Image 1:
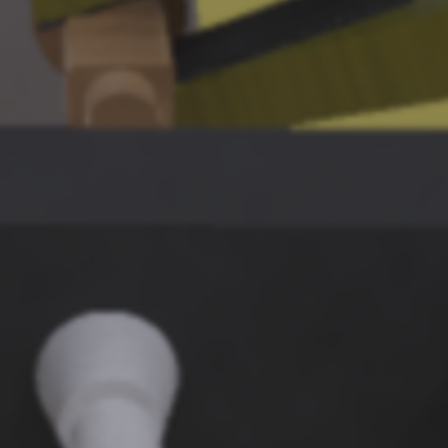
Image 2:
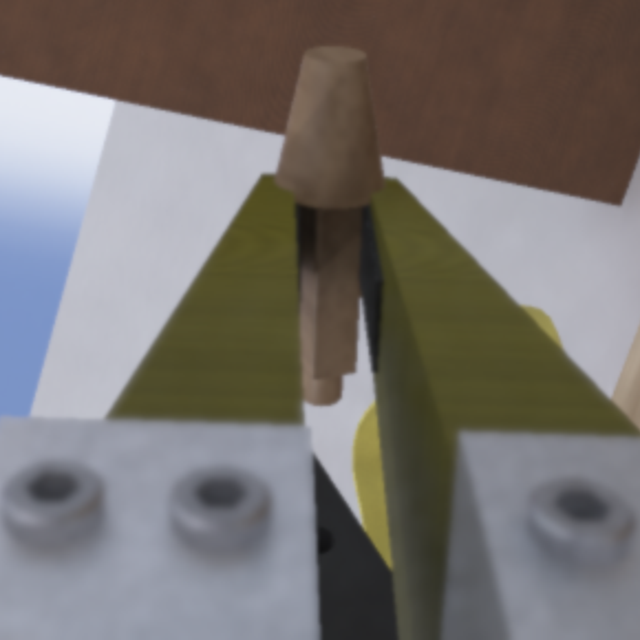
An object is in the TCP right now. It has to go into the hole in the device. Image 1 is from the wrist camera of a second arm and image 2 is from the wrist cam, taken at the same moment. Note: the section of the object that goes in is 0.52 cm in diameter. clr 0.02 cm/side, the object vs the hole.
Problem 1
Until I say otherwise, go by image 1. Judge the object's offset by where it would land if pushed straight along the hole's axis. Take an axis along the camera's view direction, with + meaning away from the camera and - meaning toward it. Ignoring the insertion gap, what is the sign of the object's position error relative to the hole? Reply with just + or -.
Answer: -
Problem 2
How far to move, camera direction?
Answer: 1 mm away from the camera.
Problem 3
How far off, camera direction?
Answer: 1 mm too close to the camera.
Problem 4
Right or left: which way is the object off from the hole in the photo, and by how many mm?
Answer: Right, 3 mm
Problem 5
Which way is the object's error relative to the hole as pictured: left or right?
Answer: Right
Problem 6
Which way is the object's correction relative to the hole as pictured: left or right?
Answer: Left
